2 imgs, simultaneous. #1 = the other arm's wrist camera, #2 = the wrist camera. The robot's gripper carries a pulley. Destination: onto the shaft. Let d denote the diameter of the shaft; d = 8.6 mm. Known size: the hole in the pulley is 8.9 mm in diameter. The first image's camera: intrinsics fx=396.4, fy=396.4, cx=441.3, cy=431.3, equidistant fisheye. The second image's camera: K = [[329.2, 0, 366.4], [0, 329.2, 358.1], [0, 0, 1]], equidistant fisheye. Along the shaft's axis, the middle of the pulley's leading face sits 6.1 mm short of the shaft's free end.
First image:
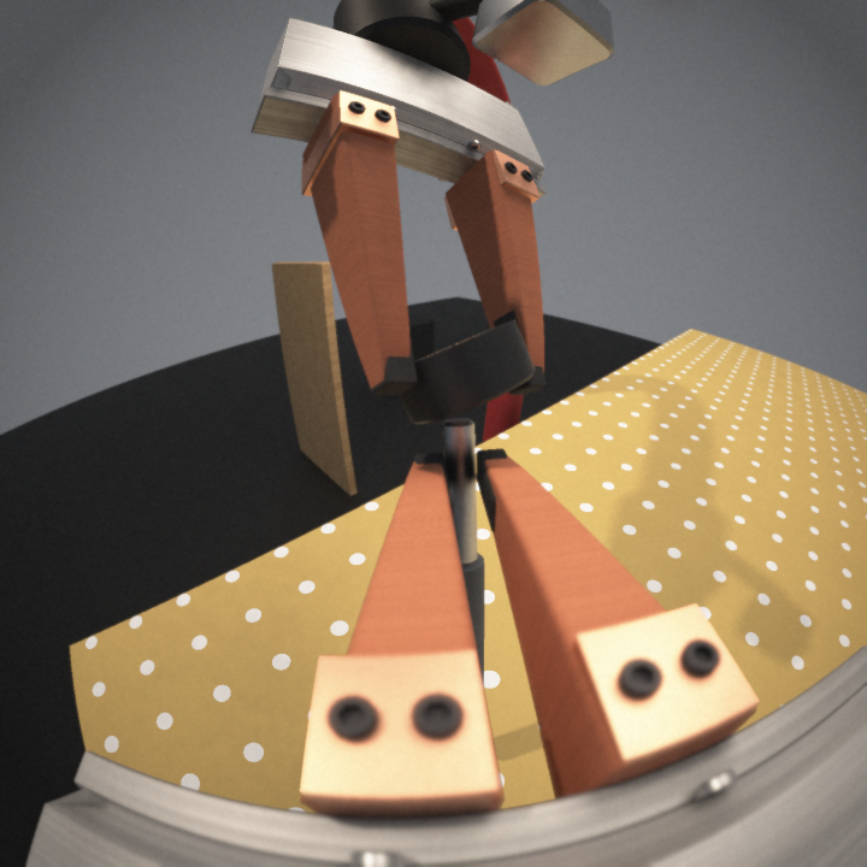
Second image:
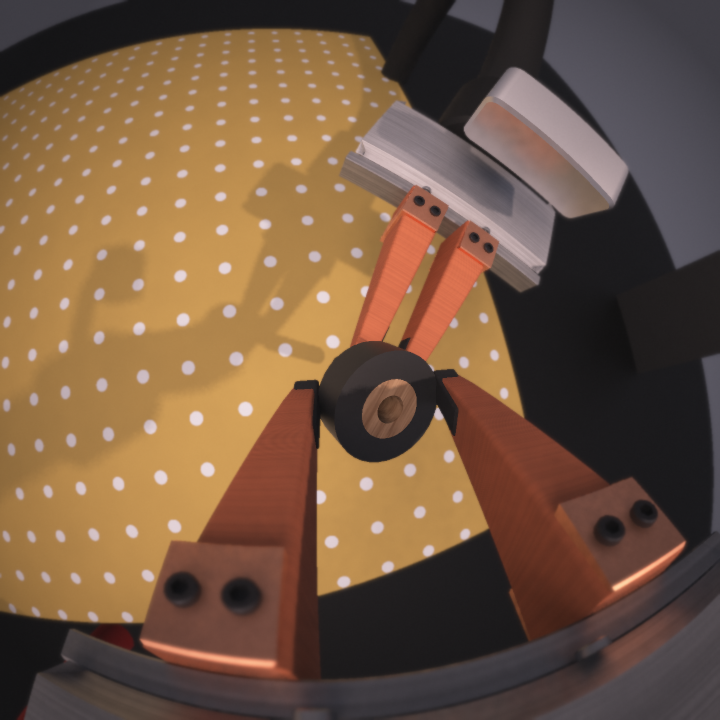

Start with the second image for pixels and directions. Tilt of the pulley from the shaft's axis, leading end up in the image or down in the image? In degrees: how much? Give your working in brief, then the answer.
Leading end at (367, 393)
10 mm back along its center line: (383, 404)
If it were straight, that would be at (373, 399)
The difference has a component of 6.0 px down in the image
At about 3.25 px/mm, that's 6.0 / 3.25 = 1.8 mm
Its tail end leans asin(1.8 / 10) = 10° that way, so its leading end points up in the image
Final answer: 10° up
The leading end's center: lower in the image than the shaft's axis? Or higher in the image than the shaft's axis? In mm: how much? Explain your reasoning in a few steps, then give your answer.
Leading end at (367, 393), shaft at (376, 394)
Gap along the axis ≈ 6.1 mm
Pushed straight on, it lands at (364, 390)
Its miss has a component of 4.8 px up in the image
Scale that way ≈ 2.83 px/mm
Offset = 4.8 / 2.83 = 1.7 mm
Final answer: 1.7 mm higher
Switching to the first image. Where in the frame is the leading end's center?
(473, 396)
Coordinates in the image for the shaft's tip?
(457, 420)
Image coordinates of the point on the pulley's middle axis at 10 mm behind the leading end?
(458, 361)
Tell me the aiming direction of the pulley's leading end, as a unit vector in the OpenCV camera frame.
[0.40, 0.90, 0.20]
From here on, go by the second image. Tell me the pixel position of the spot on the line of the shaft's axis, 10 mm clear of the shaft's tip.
(382, 400)
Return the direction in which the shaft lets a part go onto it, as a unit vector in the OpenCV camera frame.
[-0.18, -0.07, 0.98]
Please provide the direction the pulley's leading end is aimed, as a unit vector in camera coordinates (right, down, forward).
[-0.46, -0.25, 0.85]
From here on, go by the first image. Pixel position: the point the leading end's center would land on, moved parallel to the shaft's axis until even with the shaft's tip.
(474, 418)
